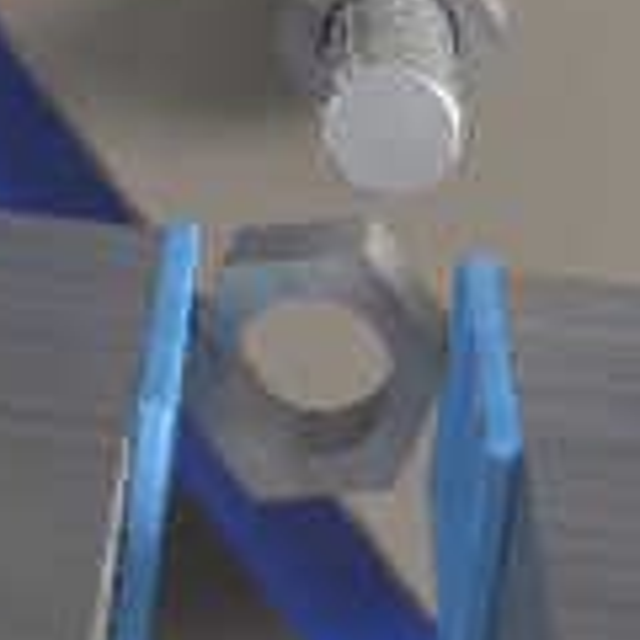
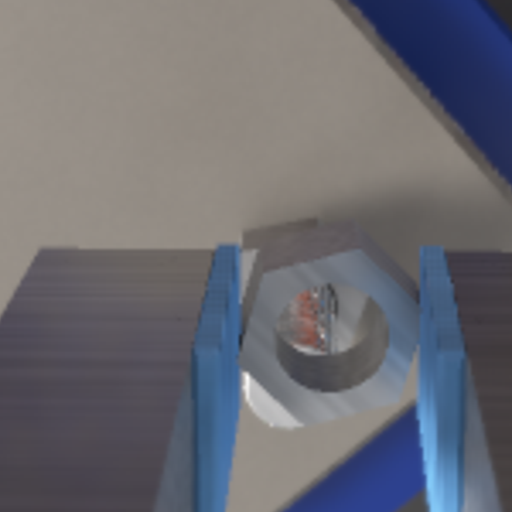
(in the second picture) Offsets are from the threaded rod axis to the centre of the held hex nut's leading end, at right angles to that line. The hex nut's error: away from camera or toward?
Toward the camera.
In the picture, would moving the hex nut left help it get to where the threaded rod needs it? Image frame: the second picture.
Yes
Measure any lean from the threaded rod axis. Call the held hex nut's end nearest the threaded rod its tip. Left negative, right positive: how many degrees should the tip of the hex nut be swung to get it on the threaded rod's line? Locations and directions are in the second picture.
3.7°
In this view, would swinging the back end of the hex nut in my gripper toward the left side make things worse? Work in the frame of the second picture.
No
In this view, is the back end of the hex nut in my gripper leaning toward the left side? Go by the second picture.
No
